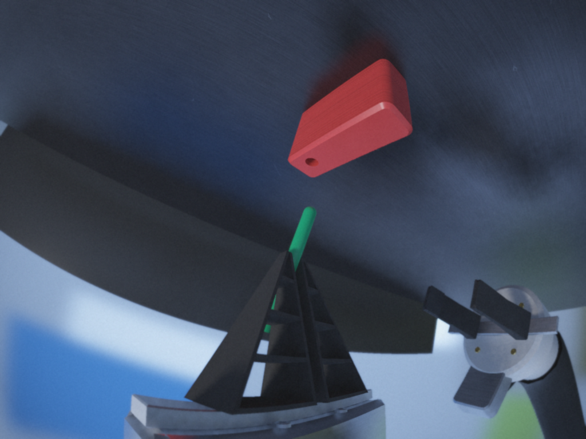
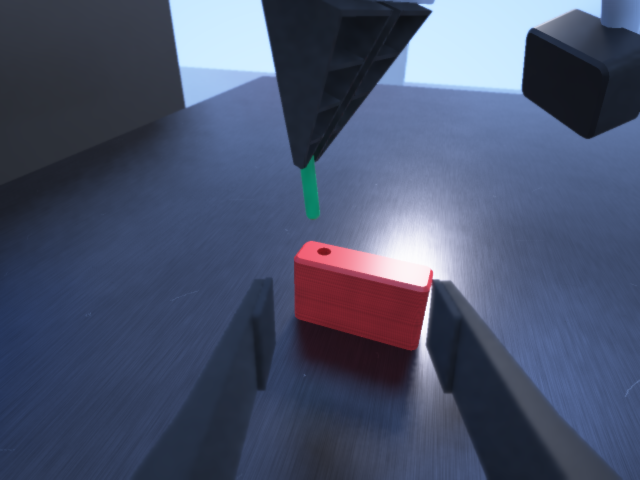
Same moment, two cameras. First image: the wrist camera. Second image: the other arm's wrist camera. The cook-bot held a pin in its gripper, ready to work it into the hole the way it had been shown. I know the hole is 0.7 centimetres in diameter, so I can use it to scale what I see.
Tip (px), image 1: (312,207)
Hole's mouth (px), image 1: (311,162)
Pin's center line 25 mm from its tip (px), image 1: (294,255)
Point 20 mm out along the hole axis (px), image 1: (303,195)
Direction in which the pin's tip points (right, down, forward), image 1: [0.35, -0.89, 0.28]
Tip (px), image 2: (313,219)
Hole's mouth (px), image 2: (324,251)
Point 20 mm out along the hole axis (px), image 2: (325,215)
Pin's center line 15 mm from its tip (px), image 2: (309,187)
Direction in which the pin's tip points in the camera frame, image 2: [0.10, 0.89, 0.44]
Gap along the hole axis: 21.5 mm
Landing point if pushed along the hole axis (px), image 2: (313,258)
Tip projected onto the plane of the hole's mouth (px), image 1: (319,171)
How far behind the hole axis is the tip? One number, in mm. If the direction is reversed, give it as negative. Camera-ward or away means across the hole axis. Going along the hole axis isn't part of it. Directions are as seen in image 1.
+6.8
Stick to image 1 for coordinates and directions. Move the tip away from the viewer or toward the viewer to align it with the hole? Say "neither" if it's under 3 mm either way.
Toward
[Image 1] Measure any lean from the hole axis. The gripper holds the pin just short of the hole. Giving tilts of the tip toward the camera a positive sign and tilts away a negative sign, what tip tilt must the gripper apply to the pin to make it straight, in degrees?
-5.7°
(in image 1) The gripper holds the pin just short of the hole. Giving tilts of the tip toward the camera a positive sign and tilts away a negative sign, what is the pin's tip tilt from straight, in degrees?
+5.7°
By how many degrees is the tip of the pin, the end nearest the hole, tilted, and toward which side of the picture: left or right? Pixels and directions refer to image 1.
6.8° to the right
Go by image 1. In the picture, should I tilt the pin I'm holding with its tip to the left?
Yes
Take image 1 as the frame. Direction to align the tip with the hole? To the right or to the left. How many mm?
5.1 mm left
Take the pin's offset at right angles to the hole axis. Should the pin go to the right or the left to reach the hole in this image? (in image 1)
The left
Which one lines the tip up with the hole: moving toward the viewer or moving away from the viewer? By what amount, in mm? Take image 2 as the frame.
6.7 mm away
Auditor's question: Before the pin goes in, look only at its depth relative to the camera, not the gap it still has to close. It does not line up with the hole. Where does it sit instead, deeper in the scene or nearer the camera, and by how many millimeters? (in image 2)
Nearer the camera, 6.7 mm
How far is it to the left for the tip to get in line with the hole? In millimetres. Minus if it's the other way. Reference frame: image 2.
-5.2
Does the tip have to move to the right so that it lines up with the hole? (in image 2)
Yes
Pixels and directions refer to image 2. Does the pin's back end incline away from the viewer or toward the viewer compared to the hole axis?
Away
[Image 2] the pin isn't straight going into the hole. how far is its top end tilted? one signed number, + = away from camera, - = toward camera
+5.2°
